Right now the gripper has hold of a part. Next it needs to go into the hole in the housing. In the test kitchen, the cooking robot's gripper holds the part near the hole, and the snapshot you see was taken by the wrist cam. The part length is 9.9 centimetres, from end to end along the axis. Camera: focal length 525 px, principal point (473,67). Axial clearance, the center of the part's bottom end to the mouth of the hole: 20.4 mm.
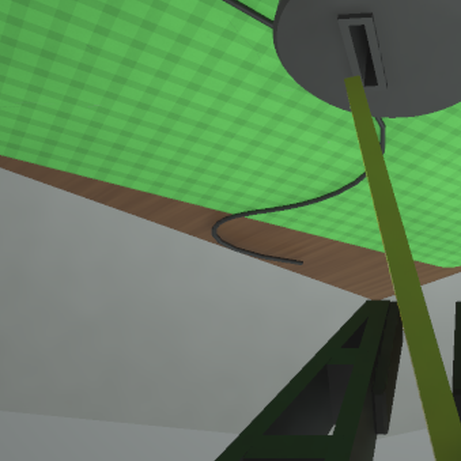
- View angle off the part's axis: 37.5°
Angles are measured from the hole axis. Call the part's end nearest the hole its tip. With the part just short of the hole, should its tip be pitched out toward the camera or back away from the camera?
Out toward the camera
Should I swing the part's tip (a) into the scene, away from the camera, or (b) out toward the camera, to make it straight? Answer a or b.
b
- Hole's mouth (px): (364,57)
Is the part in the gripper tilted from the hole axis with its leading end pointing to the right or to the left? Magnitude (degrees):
Left, 11.7°
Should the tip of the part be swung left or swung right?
It should be swung right.
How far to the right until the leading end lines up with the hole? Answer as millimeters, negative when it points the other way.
0
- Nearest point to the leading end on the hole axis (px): (359,112)
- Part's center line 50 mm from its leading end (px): (399,265)
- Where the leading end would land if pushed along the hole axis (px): (365,60)
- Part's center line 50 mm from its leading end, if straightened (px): (342,307)
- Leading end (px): (360,115)
